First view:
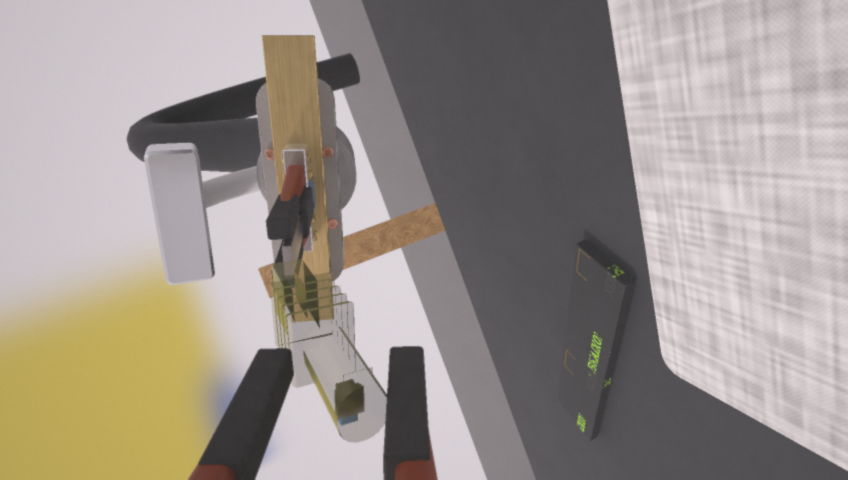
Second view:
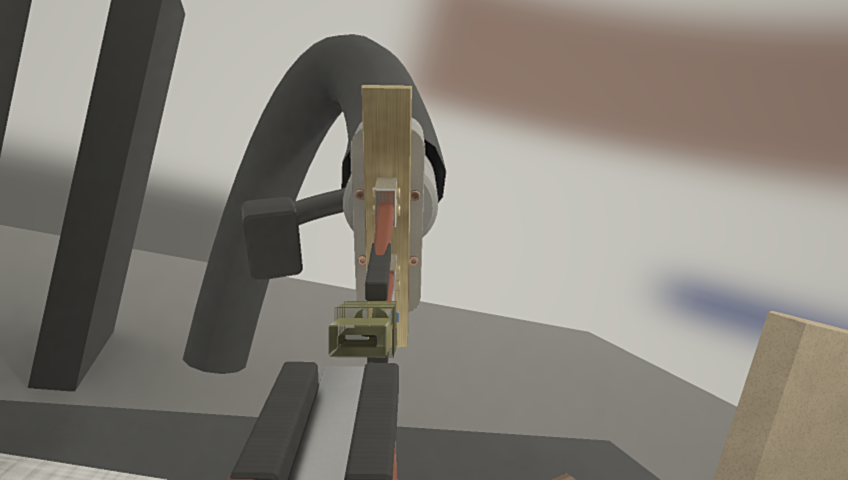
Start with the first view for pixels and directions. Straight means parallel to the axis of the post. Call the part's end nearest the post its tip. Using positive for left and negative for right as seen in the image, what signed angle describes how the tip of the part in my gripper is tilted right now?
18°
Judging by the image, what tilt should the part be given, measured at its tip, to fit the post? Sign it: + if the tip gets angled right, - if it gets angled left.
18°
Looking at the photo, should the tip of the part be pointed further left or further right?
It should be pointed further right.
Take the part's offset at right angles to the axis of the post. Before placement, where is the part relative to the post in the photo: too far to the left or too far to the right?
It's too far to the right.
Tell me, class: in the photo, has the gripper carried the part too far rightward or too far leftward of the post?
It has carried it too far rightward.
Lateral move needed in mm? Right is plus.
-2 mm
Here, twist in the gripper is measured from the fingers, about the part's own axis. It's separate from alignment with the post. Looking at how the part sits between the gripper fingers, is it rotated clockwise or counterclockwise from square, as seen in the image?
Clockwise
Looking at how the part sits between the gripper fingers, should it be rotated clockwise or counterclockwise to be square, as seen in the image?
Counterclockwise
